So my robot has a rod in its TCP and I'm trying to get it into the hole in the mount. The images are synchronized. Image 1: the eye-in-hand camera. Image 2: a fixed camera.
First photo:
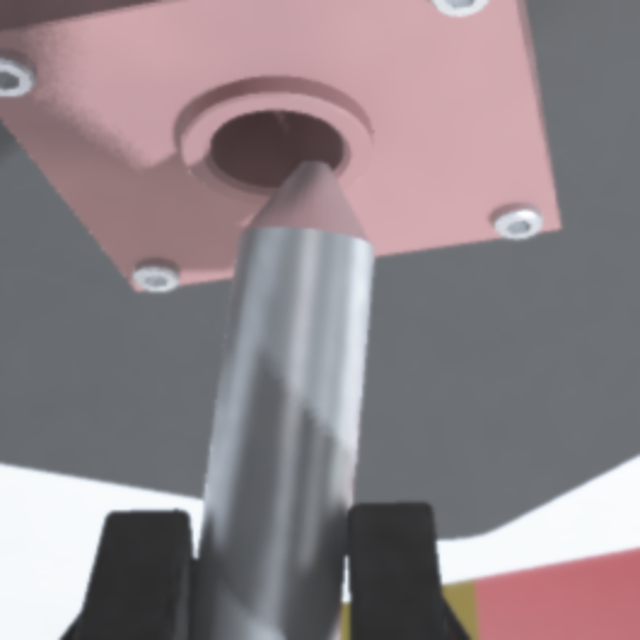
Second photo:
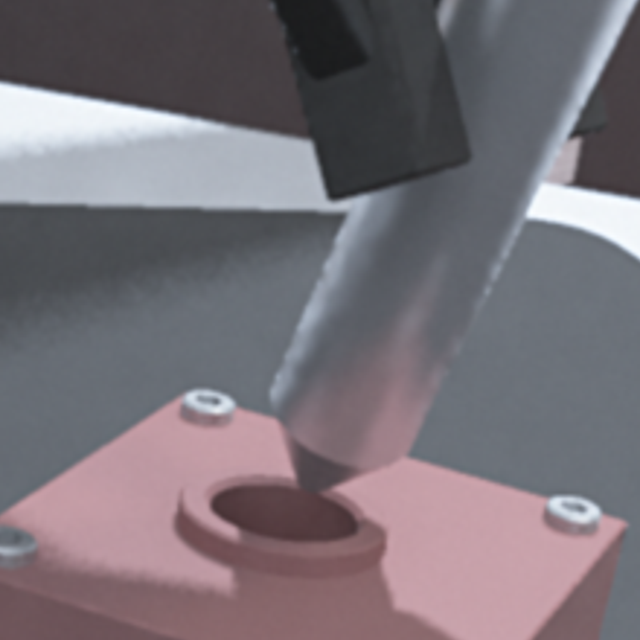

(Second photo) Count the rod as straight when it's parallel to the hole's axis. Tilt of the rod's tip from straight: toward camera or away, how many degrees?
Away, 16°

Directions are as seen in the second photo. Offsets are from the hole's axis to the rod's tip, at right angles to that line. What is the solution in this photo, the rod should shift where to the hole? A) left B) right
A

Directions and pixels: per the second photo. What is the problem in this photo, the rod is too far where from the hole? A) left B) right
B

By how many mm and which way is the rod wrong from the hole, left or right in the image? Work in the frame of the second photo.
2.3 mm right

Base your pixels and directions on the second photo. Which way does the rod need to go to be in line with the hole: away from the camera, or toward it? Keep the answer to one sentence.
It needs to go toward the camera.

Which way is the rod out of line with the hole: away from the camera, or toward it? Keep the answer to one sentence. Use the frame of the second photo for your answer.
It is out of line away from the camera.

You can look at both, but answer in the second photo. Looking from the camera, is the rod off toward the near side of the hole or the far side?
Far side

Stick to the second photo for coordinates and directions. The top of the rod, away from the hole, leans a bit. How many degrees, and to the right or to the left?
12° to the right

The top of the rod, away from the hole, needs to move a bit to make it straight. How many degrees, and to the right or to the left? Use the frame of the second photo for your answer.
12° to the left
